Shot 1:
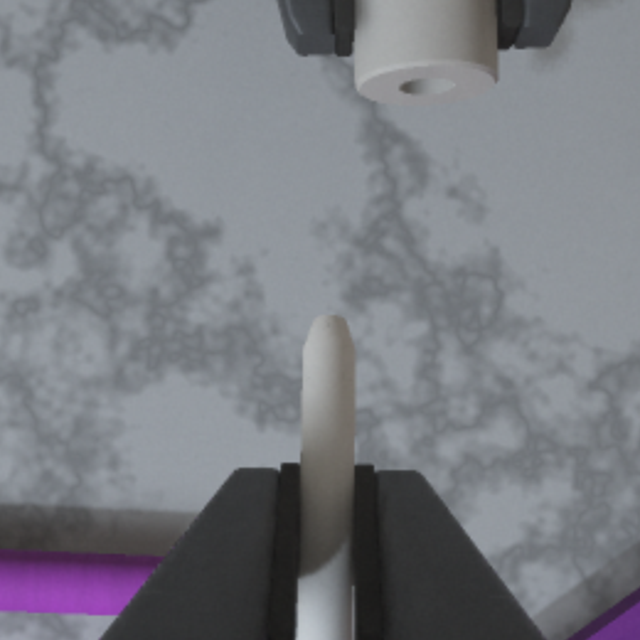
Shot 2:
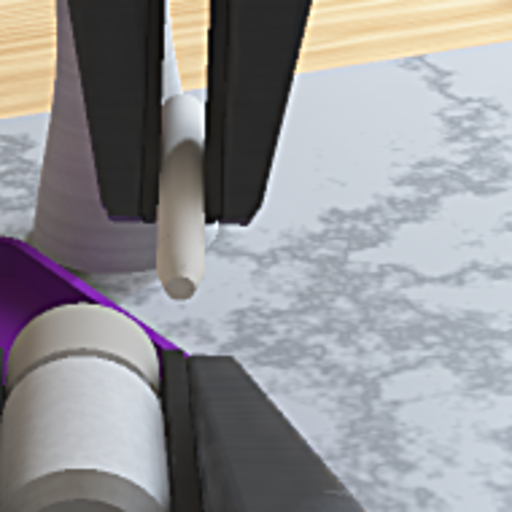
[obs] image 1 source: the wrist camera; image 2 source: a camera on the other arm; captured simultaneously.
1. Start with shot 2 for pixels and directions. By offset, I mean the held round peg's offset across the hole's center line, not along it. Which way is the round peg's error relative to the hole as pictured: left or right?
Right

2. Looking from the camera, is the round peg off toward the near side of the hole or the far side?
Far side

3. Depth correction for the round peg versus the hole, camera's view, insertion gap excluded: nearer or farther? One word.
nearer

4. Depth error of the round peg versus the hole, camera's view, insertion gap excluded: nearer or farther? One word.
farther

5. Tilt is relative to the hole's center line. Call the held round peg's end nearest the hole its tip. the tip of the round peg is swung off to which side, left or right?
left

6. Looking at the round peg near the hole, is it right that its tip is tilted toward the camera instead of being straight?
No

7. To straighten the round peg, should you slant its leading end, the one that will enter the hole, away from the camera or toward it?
toward

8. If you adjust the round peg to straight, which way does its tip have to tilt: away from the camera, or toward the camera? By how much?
Toward the camera, 14 degrees
